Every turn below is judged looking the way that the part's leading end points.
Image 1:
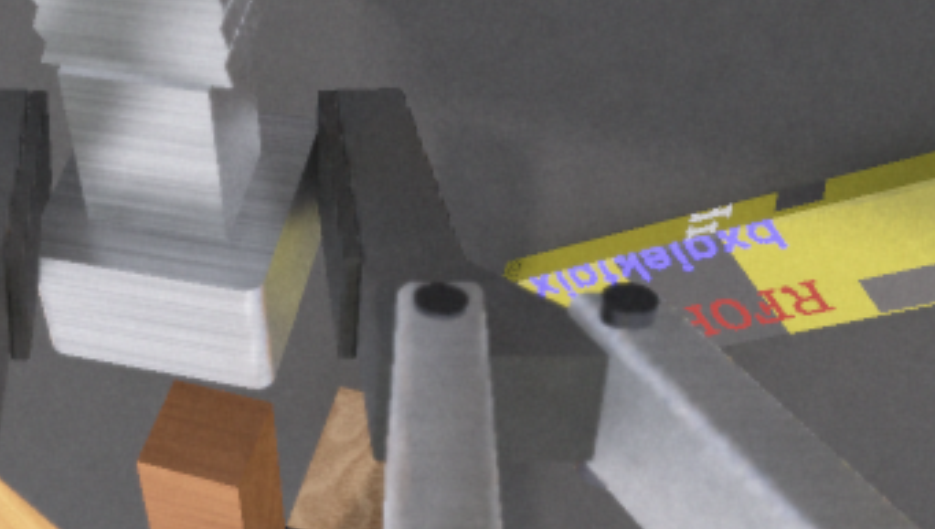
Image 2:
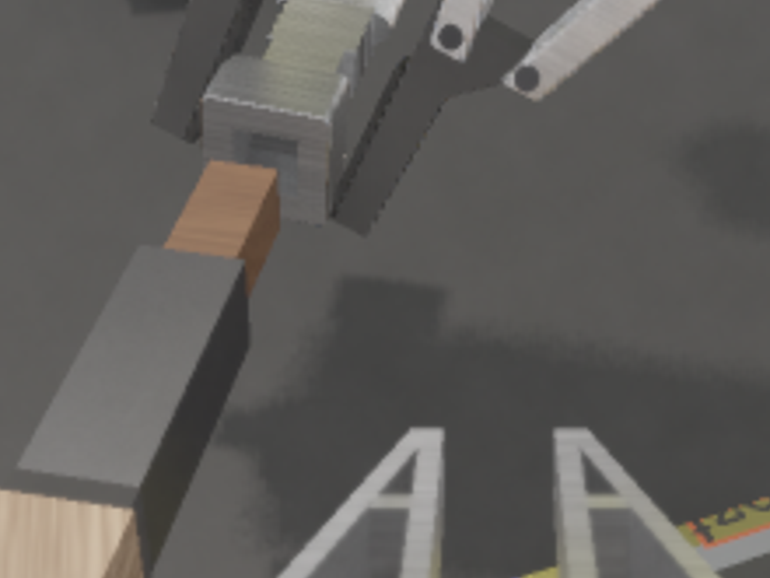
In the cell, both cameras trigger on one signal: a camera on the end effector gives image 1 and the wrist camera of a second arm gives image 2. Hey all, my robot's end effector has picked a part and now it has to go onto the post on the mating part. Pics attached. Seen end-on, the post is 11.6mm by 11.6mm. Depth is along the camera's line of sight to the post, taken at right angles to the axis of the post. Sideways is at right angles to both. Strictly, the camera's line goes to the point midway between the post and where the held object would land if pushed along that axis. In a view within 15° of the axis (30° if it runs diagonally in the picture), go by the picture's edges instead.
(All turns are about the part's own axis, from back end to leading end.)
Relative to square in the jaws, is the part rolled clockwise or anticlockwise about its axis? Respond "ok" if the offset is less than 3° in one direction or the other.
Clockwise

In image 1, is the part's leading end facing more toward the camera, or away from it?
Away
